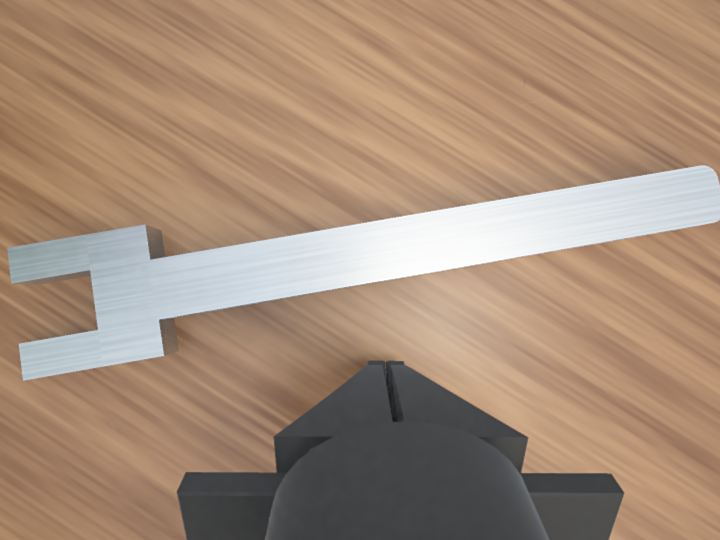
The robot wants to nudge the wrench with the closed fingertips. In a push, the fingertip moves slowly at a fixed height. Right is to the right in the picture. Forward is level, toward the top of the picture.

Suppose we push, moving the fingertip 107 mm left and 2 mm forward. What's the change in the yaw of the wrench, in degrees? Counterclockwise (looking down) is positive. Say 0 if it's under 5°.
0

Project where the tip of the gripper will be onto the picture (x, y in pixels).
(61, 368)
